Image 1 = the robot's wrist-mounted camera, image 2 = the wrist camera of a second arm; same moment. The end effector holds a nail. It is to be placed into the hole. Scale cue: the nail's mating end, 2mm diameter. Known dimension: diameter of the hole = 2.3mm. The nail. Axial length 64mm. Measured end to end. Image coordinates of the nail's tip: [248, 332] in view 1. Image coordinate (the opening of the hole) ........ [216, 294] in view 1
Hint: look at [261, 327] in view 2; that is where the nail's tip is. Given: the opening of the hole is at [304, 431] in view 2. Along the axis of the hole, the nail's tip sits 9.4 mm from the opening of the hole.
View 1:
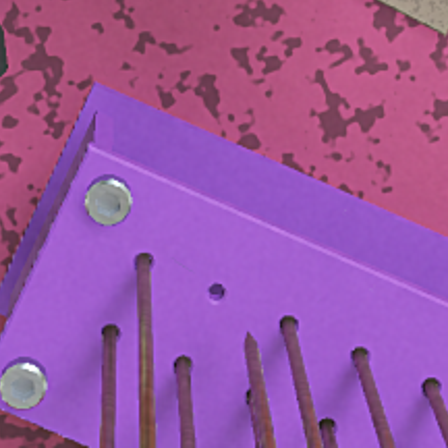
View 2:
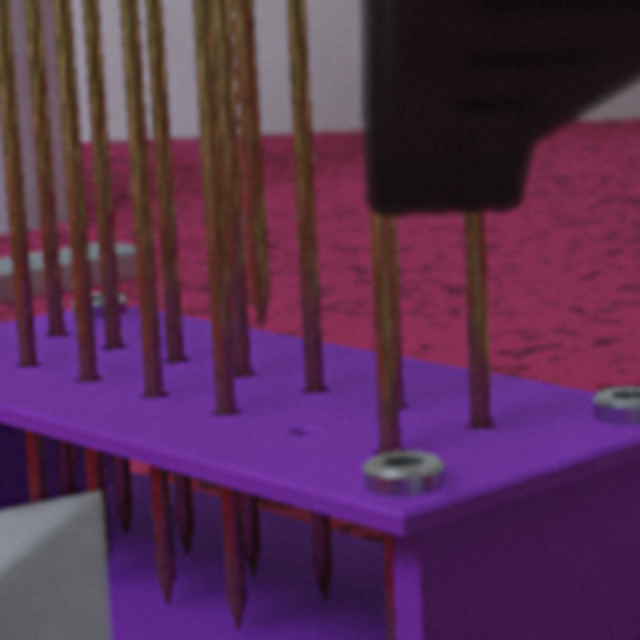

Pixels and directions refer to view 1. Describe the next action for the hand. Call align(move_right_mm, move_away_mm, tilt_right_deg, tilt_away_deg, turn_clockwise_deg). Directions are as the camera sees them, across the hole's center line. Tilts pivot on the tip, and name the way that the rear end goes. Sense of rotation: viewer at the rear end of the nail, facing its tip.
align(-3.6, -0.4, 0, 0, 0)
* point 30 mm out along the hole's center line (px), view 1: [234, 439]
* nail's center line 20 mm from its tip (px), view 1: [266, 434]
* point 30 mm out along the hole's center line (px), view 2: [288, 99]
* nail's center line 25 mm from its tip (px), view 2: [245, 49]
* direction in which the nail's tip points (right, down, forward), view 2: [0.05, 0.98, 0.19]
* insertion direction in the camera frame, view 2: [0.04, 0.98, 0.19]
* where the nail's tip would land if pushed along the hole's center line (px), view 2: [267, 429]
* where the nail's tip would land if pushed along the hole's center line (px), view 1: [241, 292]
